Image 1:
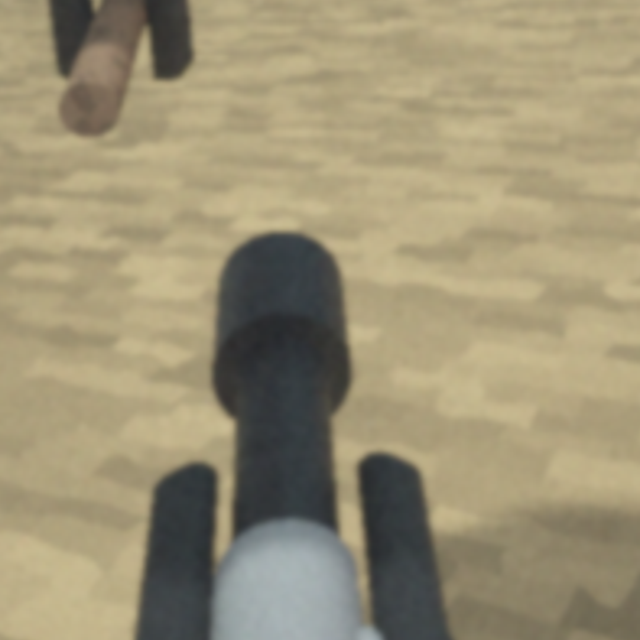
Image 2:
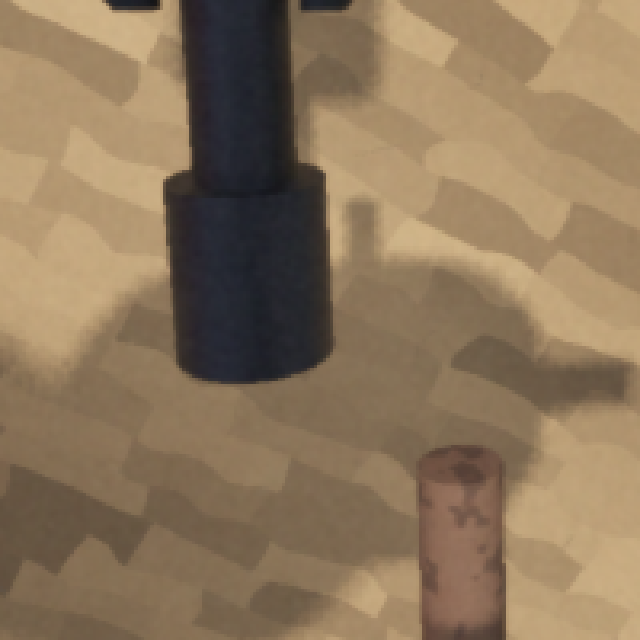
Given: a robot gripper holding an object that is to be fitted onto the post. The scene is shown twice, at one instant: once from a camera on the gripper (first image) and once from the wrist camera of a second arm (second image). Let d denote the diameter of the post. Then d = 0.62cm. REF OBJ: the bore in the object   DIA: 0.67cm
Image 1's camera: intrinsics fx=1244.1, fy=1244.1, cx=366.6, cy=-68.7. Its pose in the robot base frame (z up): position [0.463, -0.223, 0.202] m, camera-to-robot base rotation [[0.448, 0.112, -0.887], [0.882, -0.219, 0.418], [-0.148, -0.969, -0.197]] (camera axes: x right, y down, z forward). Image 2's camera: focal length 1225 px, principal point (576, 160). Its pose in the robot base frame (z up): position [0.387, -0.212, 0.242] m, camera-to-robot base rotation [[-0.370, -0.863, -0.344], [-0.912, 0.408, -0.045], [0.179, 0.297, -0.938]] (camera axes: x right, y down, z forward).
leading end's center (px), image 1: (280, 285)
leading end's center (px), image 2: (256, 354)
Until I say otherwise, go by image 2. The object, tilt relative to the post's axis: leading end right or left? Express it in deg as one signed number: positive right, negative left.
0
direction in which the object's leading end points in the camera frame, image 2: [0.00, 0.97, 0.23]
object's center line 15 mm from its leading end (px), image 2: (246, 188)
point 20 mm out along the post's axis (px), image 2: (454, 194)
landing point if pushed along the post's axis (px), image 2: (256, 356)
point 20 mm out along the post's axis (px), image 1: (57, 203)
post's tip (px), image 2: (460, 464)
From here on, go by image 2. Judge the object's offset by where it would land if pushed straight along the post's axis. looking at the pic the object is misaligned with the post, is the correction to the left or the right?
to the right
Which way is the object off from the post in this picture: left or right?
left
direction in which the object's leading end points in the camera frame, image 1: [-0.08, -0.26, 0.96]
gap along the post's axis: 0.1 mm
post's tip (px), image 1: (89, 110)
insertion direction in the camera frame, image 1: [-0.08, -0.26, 0.96]
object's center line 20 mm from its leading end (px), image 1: (282, 402)
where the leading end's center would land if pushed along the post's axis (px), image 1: (280, 284)
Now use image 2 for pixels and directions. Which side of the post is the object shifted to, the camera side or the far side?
The far side, 23.4 mm.
